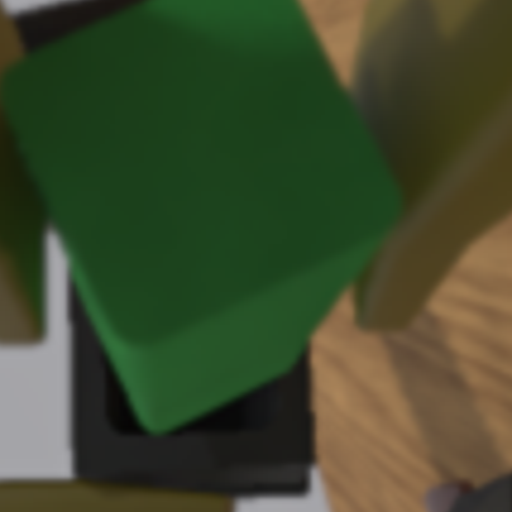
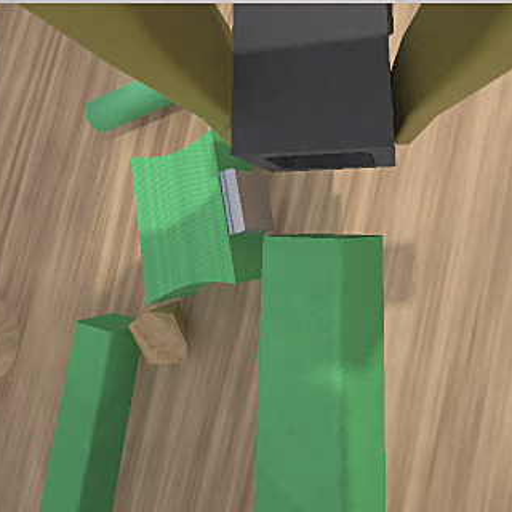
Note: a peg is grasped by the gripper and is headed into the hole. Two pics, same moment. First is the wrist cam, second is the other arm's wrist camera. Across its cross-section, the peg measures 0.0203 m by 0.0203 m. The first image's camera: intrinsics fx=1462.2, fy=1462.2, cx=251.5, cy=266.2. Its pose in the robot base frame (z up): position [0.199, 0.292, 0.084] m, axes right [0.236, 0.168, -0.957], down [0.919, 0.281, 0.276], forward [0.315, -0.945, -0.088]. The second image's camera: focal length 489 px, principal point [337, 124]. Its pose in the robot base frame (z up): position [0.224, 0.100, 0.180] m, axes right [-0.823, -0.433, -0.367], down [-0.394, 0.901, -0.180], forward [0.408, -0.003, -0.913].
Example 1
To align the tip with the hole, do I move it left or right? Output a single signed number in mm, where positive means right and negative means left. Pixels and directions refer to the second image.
0

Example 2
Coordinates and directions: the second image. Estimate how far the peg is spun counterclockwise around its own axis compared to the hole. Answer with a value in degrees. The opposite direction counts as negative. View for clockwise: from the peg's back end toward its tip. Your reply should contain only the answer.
24

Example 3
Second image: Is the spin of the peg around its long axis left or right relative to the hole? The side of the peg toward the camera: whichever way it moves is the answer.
left

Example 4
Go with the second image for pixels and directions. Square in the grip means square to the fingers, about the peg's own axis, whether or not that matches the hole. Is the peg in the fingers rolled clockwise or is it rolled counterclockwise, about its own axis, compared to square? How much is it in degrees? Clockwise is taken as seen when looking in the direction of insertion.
24 degrees counterclockwise

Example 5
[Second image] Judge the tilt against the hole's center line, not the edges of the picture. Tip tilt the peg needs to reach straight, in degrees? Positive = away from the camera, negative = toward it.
+2°

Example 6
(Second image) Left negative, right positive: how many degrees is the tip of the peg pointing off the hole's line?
2°

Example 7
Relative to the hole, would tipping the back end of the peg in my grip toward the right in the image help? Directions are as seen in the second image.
Yes

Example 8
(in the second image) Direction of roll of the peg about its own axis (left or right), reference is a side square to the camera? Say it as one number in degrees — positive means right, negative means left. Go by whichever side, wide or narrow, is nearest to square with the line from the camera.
-33
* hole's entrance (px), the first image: [190, 347]
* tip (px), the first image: [188, 328]
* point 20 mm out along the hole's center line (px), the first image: [187, 321]
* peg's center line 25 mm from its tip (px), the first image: [190, 297]
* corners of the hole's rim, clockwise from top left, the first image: [101, 266], [272, 260], [280, 430], [105, 437]
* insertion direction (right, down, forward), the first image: [-0.03, 0.21, 0.98]
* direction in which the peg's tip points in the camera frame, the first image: [-0.05, 0.17, 0.98]
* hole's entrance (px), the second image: [323, 161]
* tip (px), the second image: [324, 235]
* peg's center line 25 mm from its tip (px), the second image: [323, 356]
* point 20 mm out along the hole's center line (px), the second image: [326, 251]
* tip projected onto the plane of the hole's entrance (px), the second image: [322, 161]
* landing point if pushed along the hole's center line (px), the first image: [190, 349]
